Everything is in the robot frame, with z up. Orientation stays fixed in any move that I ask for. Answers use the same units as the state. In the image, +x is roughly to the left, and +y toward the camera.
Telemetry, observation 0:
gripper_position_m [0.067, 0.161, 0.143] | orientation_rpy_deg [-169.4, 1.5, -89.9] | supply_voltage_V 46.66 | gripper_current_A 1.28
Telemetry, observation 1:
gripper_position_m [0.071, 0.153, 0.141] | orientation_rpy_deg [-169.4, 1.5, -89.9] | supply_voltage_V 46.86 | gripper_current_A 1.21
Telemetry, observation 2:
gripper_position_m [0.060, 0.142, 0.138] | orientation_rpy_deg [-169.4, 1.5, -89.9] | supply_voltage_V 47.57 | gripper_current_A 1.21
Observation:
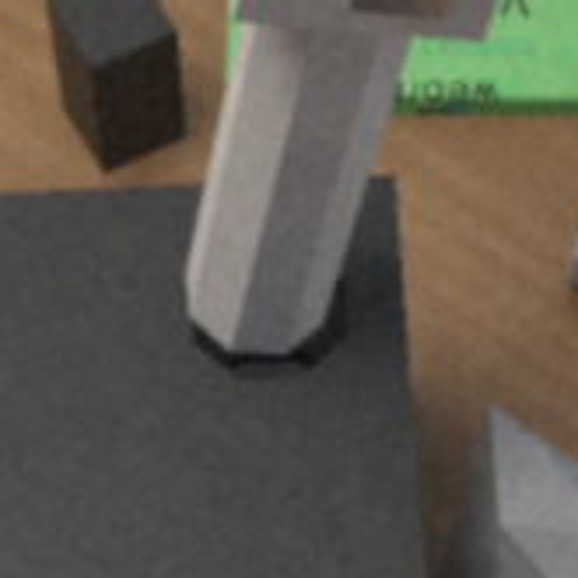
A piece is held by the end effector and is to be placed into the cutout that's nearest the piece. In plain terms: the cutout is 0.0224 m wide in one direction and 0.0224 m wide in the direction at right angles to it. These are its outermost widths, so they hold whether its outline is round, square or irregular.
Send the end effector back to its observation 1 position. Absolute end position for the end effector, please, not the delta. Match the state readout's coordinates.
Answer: [0.071, 0.153, 0.141]

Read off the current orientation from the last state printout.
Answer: [-169.4, 1.5, -89.9]
